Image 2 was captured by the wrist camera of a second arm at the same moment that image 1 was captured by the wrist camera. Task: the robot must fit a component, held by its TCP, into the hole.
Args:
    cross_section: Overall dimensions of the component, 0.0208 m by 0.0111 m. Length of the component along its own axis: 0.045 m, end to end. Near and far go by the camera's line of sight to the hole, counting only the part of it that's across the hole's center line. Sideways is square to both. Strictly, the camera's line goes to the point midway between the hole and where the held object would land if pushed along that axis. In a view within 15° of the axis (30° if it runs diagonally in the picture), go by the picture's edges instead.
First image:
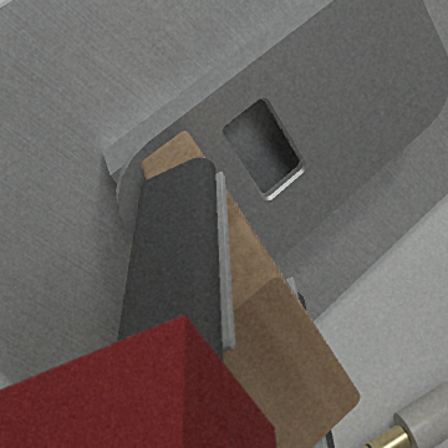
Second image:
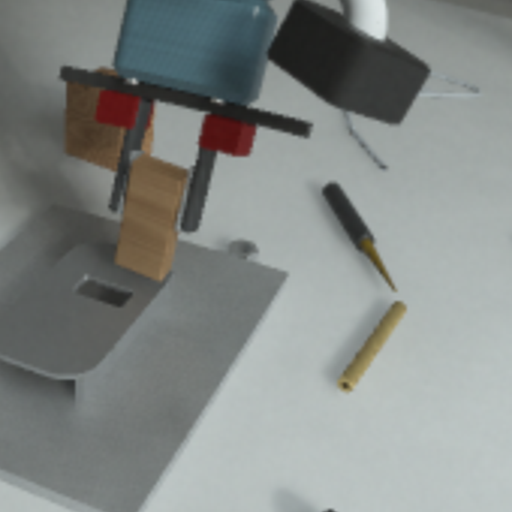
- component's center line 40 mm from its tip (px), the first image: (267, 338)
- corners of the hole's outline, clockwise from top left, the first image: (222, 131), (264, 98), (306, 167), (267, 200)
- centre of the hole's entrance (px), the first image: (265, 150)
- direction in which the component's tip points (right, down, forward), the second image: [-0.15, 0.73, 0.67]
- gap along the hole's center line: 4.6 mm
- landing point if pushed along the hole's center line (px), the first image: (183, 174)
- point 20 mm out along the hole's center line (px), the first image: (316, 199)
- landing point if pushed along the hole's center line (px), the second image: (141, 275)
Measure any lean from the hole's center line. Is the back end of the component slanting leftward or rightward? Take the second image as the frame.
It slants rightward.
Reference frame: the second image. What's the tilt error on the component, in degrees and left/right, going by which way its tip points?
6° left
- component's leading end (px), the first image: (190, 185)
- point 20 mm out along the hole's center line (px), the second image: (104, 248)
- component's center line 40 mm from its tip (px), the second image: (159, 178)
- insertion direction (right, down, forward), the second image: [-0.04, 0.74, 0.67]
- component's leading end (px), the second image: (142, 265)
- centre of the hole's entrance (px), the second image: (103, 291)
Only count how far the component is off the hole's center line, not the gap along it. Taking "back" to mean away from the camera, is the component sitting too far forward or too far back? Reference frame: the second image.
too far back
